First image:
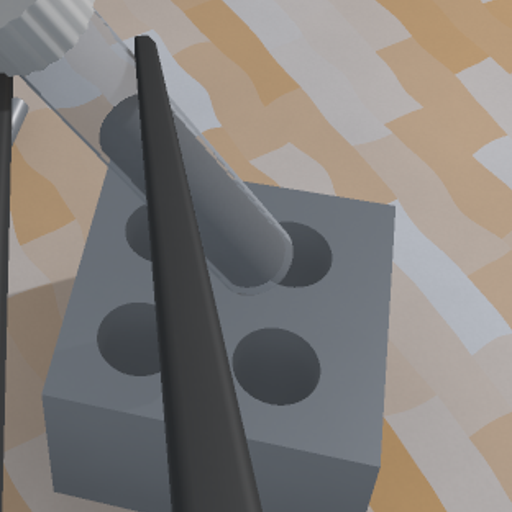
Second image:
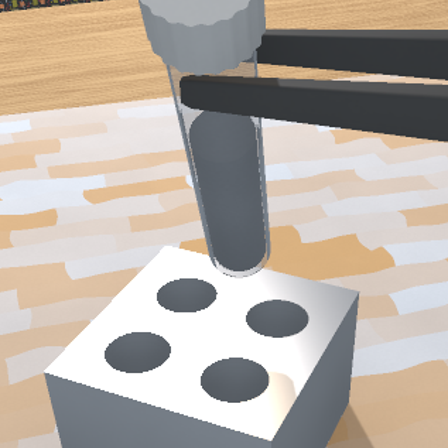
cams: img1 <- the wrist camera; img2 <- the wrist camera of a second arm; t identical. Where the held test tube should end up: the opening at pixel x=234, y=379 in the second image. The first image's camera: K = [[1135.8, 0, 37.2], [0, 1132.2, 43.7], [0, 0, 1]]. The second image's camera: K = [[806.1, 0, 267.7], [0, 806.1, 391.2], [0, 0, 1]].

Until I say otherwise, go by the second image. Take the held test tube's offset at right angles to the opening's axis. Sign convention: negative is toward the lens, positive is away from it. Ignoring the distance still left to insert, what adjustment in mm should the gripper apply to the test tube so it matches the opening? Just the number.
-19

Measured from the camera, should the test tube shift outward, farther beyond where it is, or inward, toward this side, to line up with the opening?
Inward

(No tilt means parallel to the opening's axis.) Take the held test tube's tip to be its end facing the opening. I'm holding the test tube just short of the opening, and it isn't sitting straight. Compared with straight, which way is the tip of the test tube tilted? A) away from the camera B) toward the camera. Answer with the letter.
A

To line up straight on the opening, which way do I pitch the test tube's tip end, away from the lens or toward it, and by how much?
Toward the lens, 29°

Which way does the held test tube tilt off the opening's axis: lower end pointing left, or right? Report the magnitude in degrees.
Right, 4°

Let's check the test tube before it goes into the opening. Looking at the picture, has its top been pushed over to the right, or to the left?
Left
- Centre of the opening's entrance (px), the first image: (139, 338)
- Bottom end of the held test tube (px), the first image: (257, 261)
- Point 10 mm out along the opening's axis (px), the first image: (138, 306)
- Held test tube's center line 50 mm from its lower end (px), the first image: (99, 88)
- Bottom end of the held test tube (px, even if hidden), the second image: (240, 251)
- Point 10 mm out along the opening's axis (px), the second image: (233, 342)
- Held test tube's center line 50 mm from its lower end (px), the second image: (216, 97)
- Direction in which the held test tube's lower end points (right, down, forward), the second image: [0.04, 0.32, 0.95]
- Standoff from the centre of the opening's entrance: 19 mm
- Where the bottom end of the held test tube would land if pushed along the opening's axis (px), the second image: (241, 324)
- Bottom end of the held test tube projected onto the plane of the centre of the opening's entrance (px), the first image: (250, 326)
